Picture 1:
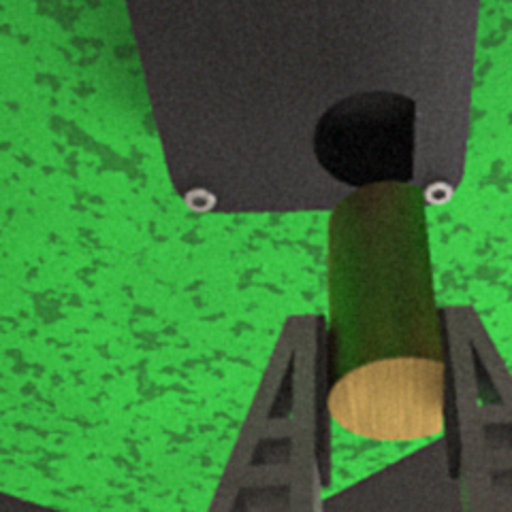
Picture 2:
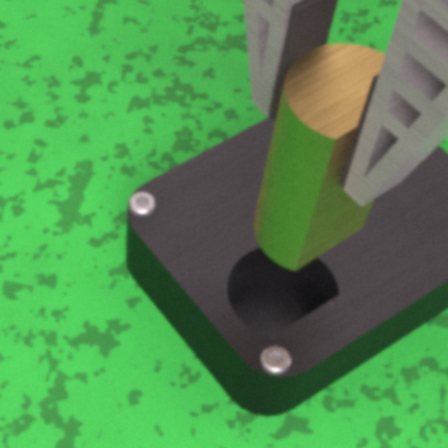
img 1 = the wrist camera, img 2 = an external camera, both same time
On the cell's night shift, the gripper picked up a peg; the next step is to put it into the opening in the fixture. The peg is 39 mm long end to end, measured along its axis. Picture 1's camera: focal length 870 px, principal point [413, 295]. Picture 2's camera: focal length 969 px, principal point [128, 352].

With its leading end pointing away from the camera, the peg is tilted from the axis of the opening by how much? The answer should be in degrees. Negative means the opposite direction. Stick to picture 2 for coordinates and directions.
0
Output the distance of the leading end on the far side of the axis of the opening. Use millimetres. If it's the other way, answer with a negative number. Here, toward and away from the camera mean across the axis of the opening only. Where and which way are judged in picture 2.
-0.5
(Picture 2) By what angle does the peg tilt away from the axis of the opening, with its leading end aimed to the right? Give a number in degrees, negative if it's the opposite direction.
0
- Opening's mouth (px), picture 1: [375, 142]
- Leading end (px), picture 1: [388, 227]
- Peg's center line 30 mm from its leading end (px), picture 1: [398, 357]
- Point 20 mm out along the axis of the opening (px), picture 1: [380, 210]
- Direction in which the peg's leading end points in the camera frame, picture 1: [-0.07, -0.75, 0.66]
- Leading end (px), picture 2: [308, 227]
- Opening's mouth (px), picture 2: [283, 290]
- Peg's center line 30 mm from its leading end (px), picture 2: [339, 126]
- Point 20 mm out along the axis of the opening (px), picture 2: [298, 239]
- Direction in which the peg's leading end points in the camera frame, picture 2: [-0.02, 0.48, 0.87]
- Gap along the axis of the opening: 25.1 mm
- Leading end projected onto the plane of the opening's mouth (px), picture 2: [288, 294]
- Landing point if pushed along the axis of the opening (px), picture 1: [382, 141]
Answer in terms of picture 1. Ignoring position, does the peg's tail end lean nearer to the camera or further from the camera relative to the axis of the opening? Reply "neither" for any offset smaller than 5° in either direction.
neither
